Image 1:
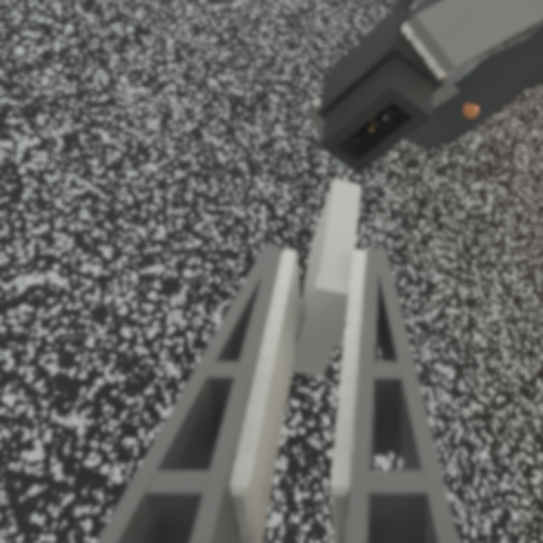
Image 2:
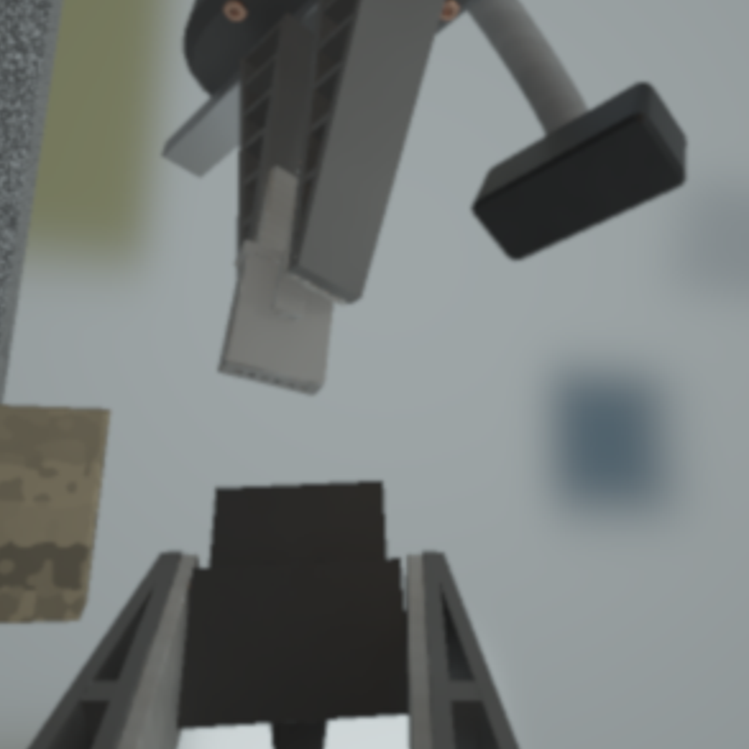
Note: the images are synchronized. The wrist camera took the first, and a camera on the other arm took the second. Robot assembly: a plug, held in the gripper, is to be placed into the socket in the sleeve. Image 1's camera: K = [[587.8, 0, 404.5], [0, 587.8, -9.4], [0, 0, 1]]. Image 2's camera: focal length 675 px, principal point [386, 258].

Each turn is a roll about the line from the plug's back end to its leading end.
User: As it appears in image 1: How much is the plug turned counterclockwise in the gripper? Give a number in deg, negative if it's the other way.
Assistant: -17
